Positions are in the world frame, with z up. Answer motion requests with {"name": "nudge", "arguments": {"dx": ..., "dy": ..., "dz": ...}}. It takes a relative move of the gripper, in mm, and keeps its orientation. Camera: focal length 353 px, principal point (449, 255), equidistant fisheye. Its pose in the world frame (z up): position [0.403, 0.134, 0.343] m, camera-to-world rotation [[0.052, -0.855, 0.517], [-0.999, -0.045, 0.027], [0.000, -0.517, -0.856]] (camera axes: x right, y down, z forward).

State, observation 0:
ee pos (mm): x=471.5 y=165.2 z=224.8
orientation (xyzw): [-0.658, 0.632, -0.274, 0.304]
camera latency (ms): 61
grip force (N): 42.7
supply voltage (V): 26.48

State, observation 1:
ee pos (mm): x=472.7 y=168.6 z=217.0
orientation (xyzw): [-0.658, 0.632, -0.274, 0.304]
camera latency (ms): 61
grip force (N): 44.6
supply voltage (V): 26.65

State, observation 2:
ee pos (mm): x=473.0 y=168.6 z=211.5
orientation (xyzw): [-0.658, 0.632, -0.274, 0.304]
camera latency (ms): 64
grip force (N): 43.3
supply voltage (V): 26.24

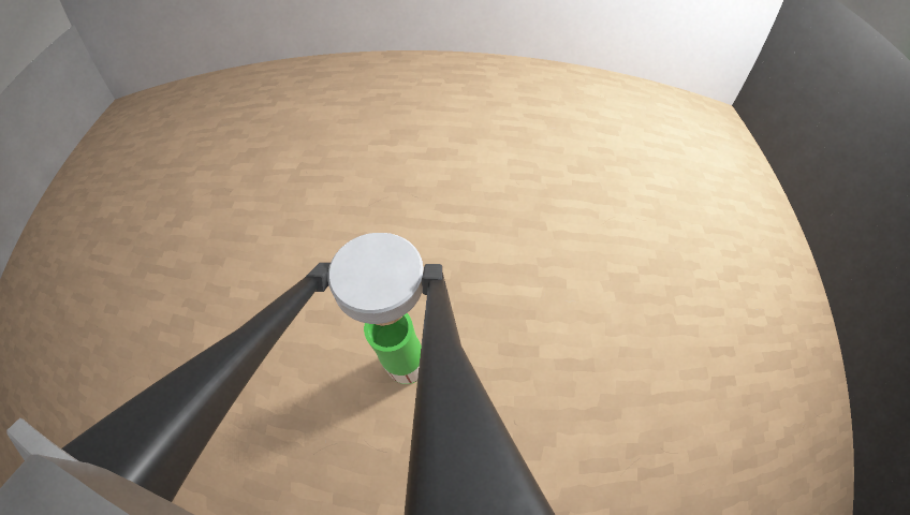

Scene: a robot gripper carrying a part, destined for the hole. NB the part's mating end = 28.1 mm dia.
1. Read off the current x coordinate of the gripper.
473.0

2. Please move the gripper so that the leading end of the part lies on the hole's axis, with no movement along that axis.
{"name": "nudge", "arguments": {"dx": 15.0, "dy": 12.6, "dz": 0.0}}
